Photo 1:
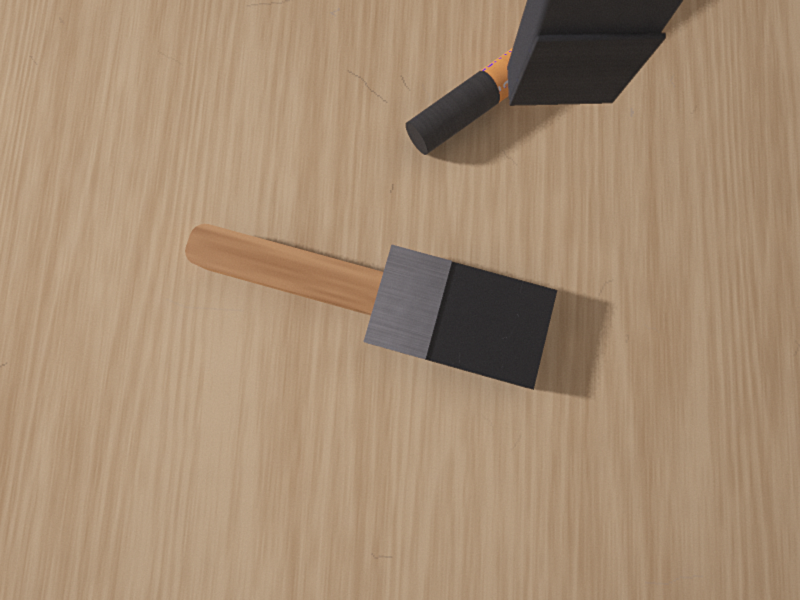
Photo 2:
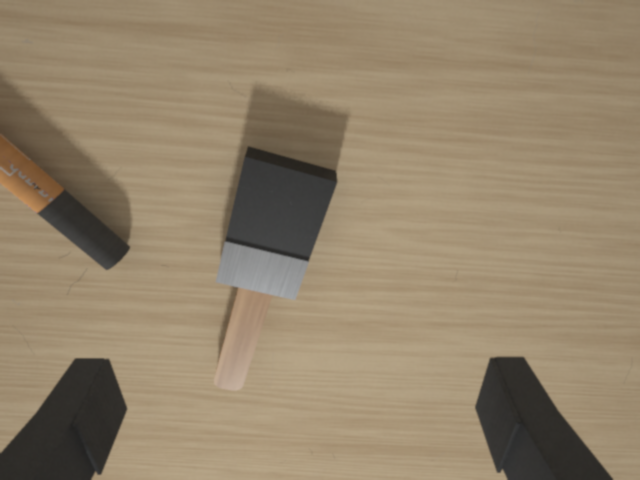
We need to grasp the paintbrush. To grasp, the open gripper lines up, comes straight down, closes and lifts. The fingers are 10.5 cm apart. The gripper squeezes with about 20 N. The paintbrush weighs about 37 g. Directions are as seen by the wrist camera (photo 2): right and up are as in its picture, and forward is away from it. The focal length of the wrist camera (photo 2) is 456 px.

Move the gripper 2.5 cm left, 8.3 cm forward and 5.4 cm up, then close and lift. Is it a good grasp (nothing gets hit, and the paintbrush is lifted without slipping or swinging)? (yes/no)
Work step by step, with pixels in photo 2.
Open fingertips: (144, 213) and (367, 213)
Their height above the table: 0.8 cm
Way in: clear.
The fingers overlap it by 0.4 cm from their tips.
Width at the pads: 4.7 cm
Once gripped, the pads press on it about 10° from head-on.
Weight: about 37 g
Center of mass: (259, 274), 4.0 cm horizontally from the middle of where it's gripped
The pads can hold that.
Answer: yes

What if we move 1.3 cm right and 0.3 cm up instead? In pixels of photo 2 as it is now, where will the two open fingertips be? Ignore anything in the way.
(165, 374) and (527, 373)
